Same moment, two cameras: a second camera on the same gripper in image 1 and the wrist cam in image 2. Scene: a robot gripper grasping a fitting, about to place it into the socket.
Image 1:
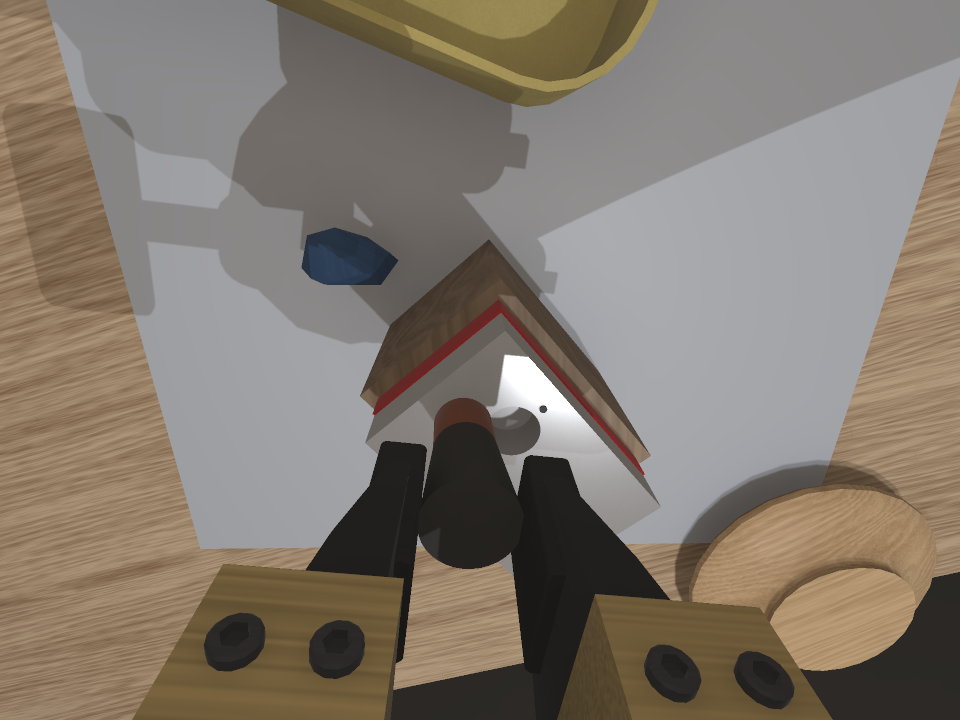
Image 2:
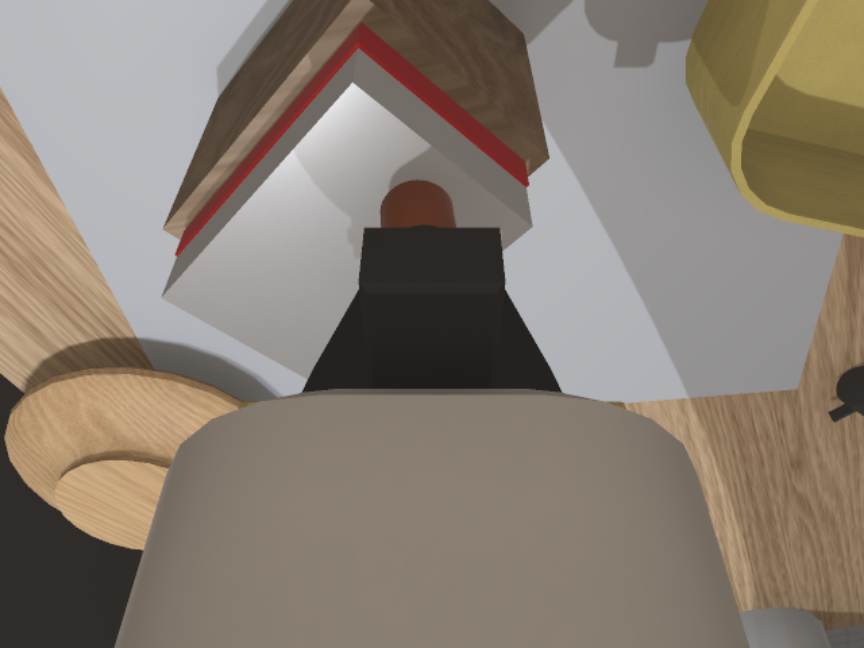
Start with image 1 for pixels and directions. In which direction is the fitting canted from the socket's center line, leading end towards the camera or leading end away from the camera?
Away
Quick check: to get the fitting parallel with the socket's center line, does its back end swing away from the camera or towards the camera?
Away
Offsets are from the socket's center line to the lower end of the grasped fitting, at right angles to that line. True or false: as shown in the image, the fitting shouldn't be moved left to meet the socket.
True
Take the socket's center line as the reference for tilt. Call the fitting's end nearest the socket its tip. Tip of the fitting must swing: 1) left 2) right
2
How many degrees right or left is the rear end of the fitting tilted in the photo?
2° right.
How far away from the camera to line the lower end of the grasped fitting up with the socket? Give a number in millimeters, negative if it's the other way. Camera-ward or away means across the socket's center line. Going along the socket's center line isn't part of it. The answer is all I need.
+6
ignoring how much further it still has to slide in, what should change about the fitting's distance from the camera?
make it farther
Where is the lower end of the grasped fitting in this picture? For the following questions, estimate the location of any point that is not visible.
[462, 423]
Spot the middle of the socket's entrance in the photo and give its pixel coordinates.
[512, 431]
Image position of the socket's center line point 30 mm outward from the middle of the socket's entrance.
[525, 506]
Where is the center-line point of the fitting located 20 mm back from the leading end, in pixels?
[466, 463]
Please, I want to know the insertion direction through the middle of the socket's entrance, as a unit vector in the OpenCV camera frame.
[-0.01, -0.39, 0.92]
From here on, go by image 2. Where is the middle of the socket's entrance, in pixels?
[402, 249]
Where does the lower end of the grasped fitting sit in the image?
[416, 208]
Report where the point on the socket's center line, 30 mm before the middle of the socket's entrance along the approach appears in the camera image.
[397, 349]
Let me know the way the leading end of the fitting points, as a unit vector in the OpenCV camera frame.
[-0.08, -0.70, 0.70]
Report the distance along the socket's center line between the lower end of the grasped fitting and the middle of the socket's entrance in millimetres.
4 mm
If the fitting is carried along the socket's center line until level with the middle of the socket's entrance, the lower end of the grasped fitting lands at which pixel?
[416, 197]
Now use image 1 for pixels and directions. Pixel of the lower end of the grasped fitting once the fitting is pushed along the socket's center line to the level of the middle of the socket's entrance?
[462, 415]
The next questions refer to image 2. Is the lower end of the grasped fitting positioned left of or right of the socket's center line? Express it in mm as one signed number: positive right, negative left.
+3
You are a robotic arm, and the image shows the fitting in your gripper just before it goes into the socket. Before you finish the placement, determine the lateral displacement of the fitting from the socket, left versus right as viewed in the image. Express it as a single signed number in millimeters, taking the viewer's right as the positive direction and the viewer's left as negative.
+3 mm
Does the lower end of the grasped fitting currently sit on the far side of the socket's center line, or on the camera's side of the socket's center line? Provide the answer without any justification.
Camera's side
